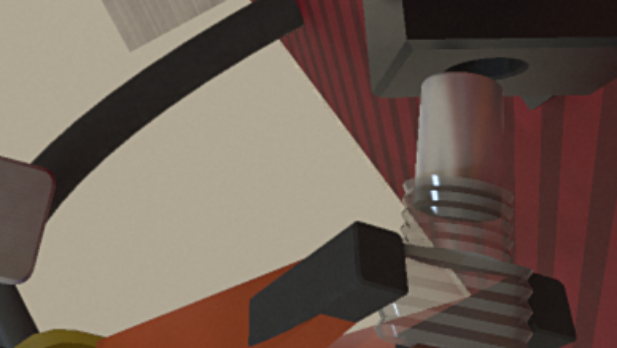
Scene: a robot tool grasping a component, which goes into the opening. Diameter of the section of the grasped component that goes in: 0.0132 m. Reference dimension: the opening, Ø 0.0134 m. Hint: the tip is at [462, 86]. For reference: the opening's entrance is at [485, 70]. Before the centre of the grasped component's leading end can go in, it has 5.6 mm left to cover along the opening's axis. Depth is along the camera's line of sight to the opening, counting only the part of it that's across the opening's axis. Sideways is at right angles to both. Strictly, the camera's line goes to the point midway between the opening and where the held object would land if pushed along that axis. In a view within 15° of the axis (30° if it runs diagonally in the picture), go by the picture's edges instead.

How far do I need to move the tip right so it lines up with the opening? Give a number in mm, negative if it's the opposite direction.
4
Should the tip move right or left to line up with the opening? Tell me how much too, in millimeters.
right, 4 mm
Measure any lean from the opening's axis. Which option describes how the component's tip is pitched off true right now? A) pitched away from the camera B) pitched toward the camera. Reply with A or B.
A
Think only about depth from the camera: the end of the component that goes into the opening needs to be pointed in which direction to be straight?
Toward the camera
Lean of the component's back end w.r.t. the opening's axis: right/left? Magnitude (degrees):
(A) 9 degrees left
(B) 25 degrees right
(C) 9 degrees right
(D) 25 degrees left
A
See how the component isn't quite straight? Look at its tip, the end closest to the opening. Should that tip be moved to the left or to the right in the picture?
Left
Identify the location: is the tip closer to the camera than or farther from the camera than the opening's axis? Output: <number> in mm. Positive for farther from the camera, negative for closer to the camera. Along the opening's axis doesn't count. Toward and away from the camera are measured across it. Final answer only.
-10
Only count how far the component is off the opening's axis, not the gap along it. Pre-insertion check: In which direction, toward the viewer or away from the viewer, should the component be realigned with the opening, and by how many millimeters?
Away from the viewer, 10 mm
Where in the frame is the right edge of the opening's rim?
[525, 66]
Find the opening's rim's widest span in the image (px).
78 px
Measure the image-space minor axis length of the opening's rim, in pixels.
21 px
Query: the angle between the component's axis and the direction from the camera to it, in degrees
67 degrees
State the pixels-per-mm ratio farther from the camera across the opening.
1.6
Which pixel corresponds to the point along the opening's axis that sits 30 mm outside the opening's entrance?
[512, 240]
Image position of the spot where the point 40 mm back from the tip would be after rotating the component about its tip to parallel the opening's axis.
[498, 341]
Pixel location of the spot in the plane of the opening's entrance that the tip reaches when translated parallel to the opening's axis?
[457, 55]
